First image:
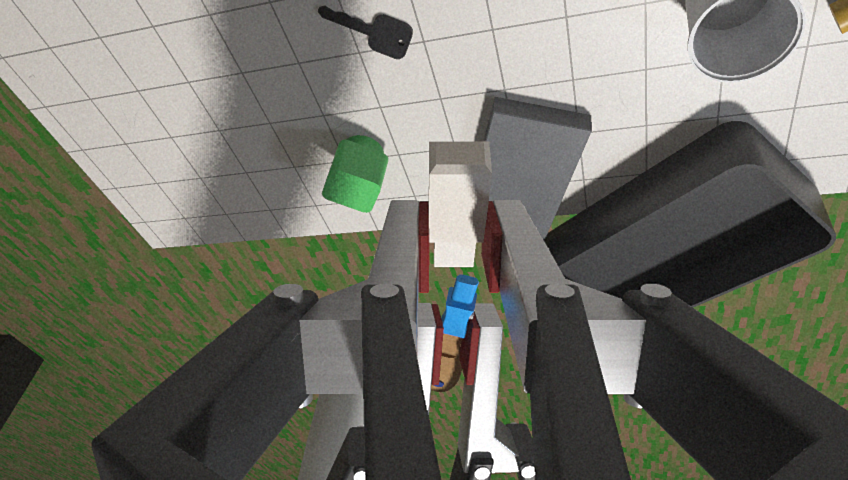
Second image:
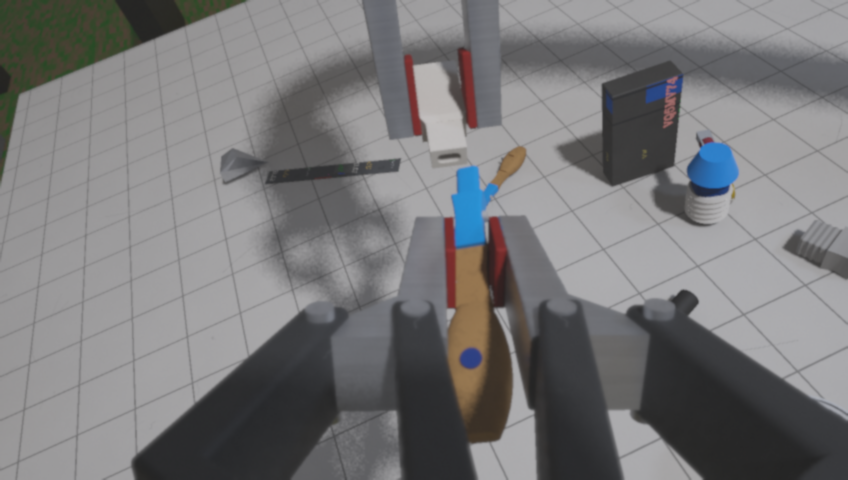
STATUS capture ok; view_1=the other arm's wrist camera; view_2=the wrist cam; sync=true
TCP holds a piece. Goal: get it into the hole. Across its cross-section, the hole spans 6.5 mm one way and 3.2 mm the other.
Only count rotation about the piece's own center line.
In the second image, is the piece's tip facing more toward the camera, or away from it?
away

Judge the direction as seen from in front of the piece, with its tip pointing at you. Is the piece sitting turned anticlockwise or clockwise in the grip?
clockwise
